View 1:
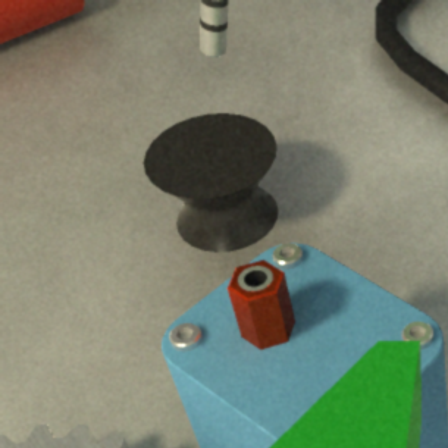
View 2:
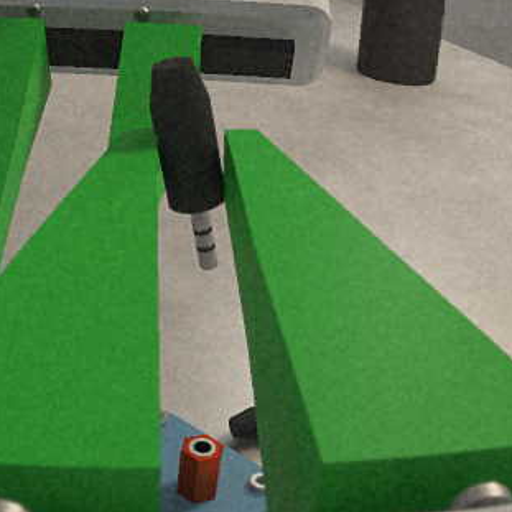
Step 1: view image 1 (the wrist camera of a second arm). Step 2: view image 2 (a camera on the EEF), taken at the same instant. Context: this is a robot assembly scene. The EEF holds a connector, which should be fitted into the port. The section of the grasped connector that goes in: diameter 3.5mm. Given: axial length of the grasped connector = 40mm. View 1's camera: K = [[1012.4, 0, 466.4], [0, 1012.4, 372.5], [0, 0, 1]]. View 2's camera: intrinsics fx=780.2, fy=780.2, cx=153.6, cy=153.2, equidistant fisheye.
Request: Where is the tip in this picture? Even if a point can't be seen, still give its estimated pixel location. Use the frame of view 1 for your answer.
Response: (213, 52)
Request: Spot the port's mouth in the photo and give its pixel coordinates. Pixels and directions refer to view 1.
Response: (255, 278)
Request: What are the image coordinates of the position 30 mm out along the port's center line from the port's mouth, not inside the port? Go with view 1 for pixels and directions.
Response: (218, 135)
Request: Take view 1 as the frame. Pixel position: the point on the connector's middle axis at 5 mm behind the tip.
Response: (214, 19)
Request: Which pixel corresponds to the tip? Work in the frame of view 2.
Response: (209, 267)
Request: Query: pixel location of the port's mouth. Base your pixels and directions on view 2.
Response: (202, 447)
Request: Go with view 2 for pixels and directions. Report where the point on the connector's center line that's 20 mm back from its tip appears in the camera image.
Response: (191, 169)
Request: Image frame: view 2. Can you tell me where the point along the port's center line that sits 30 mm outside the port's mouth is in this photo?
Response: (215, 333)
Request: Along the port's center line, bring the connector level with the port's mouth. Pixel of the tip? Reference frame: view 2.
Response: (191, 444)
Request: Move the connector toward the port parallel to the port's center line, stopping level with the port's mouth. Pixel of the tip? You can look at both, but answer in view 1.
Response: (269, 280)
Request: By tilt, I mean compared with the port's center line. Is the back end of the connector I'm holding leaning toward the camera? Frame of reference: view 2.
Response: Yes.
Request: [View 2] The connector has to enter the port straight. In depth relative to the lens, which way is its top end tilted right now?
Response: Toward the lens
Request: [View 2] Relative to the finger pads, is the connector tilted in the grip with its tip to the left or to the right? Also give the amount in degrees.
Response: 11° right
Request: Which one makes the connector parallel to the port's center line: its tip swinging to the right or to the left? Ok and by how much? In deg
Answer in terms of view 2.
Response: 13° left
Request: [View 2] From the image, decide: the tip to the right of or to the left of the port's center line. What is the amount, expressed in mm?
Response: 2 mm left
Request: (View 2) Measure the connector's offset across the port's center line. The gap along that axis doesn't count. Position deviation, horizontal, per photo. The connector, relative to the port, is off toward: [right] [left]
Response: Left
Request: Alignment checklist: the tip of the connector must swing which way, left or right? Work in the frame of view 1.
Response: right
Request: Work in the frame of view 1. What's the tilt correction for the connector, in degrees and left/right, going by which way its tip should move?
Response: 13° right
